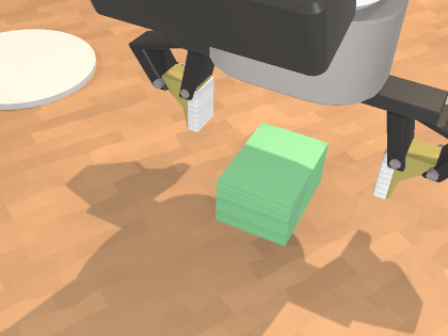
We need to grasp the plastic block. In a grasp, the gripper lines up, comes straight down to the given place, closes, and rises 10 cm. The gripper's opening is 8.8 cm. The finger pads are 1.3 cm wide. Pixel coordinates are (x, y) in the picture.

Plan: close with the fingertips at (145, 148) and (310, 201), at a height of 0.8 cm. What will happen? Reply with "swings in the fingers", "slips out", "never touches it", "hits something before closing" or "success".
success
